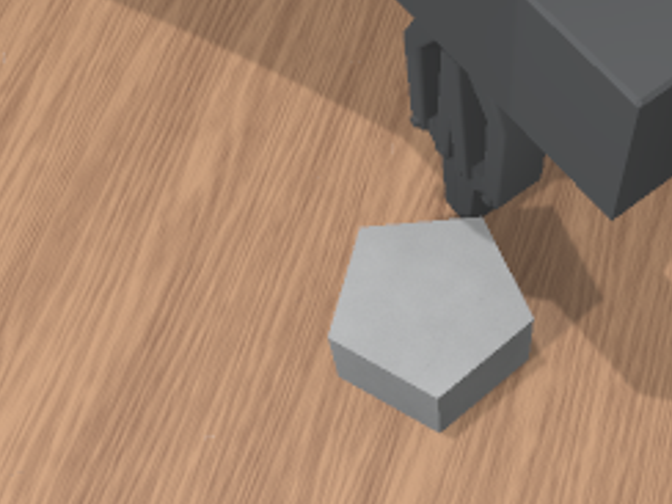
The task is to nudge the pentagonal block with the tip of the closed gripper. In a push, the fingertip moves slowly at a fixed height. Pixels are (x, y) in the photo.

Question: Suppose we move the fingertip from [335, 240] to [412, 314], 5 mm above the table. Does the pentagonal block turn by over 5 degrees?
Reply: No
